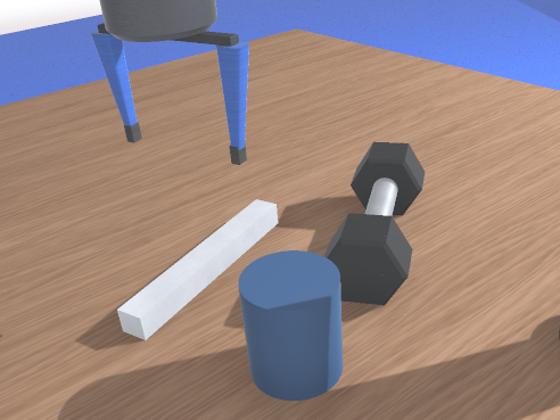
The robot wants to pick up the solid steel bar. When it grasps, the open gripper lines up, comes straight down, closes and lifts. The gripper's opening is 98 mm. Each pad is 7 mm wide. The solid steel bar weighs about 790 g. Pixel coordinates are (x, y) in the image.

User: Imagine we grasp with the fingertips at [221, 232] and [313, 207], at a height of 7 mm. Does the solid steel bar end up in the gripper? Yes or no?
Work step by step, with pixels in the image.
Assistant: Way in: clear.
The fingers overlap it by 15 mm from their tips.
They meet a corner or a slope.
That's too steep for friction to hold.
Answer: No
